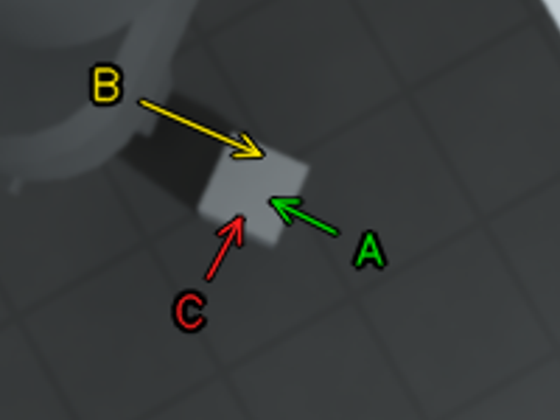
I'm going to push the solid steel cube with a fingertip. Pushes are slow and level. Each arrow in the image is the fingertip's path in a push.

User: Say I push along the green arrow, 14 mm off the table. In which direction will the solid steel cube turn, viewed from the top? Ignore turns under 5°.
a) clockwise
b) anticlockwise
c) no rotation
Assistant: c
